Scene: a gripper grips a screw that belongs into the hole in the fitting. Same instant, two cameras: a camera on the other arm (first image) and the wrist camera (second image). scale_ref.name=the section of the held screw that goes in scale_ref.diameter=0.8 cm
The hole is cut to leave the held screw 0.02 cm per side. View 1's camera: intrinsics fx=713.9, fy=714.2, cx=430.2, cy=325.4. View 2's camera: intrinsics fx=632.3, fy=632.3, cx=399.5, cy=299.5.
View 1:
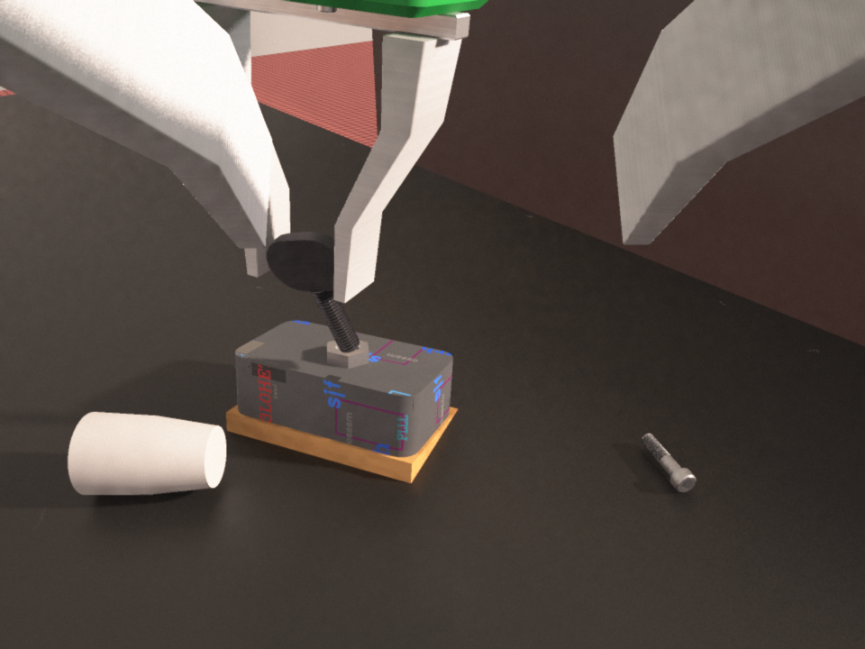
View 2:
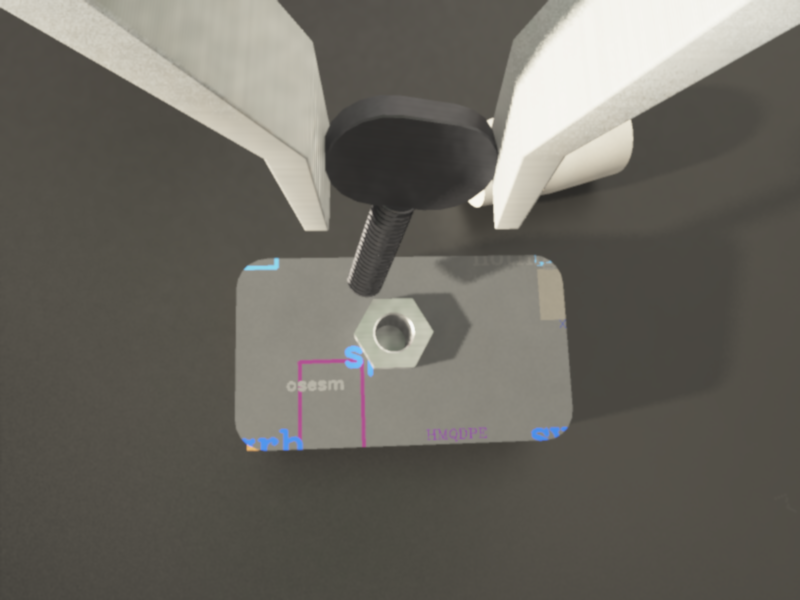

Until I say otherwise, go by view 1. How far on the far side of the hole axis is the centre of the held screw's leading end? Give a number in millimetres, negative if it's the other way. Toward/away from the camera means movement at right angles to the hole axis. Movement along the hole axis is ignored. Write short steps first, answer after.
Leading end at (350, 346), hole at (347, 346)
Gap along the axis ≈ 5.5 mm
Pushed straight in, it lands at (349, 360)
Its miss has a component of 13.3 px closer to the camera
Scale that way ≈ 1.09 px/mm
Offset = 13.3 / 1.09 = 12.2 mm
Final answer: -12.2
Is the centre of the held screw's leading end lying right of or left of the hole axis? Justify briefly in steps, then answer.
Leading end at (350, 346), hole at (347, 346)
Gap along the axis ≈ 5.5 mm
Pushed straight in, it lands at (349, 360)
Its miss has a component of 2.1 px right
Scale that way ≈ 2.71 px/mm
Offset = 2.1 / 2.71 = 0.8 mm
Final answer: right
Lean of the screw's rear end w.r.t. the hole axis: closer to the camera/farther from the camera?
closer
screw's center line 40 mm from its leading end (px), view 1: (306, 256)
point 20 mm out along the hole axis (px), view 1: (348, 297)
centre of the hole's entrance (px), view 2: (393, 332)
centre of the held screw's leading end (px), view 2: (364, 283)
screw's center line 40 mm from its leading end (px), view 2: (415, 148)
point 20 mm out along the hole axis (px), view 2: (400, 320)
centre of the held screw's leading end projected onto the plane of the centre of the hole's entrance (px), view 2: (364, 288)
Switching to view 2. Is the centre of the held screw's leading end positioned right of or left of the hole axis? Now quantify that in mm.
left, 6.8 mm
